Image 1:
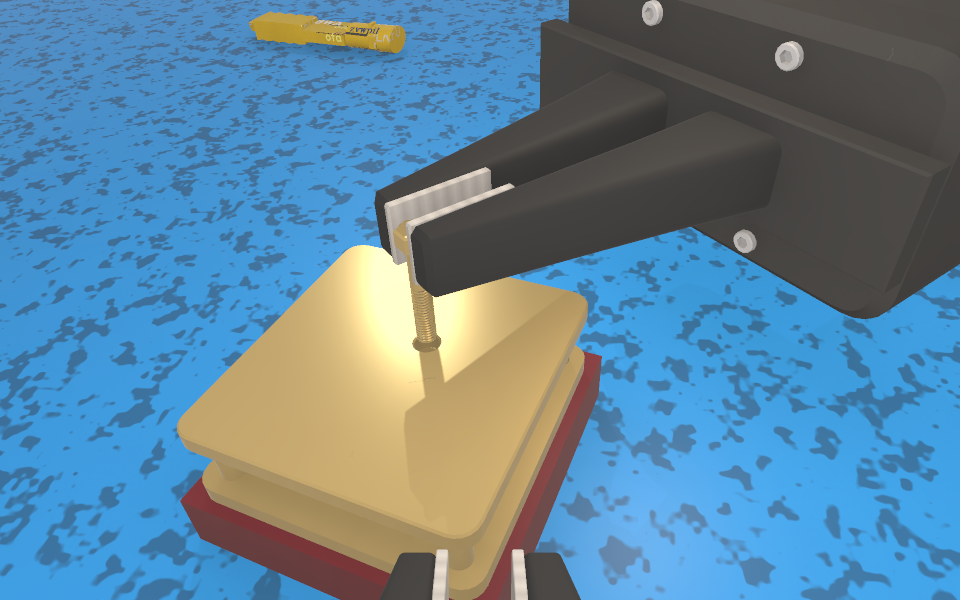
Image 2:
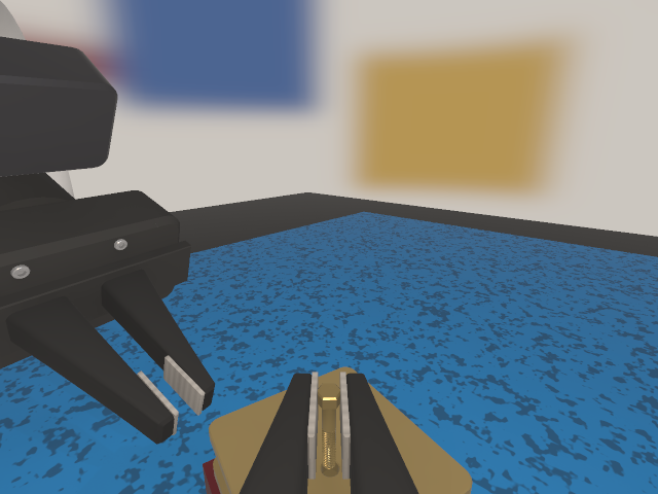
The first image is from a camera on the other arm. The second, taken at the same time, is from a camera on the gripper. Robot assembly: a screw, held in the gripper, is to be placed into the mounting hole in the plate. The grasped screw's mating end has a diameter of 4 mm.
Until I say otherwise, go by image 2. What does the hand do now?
It's lined up and straight, so push it straight in.

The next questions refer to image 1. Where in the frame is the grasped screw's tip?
(426, 336)

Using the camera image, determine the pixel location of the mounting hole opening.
(426, 342)

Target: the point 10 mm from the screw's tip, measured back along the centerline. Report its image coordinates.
(422, 296)

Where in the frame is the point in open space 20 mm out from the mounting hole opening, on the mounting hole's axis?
(415, 258)

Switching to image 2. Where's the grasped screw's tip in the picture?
(329, 463)

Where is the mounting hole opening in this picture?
(330, 467)

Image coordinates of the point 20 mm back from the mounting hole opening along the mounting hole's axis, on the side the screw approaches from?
(330, 410)

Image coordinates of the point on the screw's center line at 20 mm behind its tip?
(329, 405)

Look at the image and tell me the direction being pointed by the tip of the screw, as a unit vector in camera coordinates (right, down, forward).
[0.00, 0.96, 0.30]

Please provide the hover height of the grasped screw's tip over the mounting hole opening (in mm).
1.7 mm

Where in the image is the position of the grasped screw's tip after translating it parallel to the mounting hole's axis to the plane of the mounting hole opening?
(329, 467)

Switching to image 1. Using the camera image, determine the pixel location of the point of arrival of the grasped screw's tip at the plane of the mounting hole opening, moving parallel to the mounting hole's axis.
(427, 343)
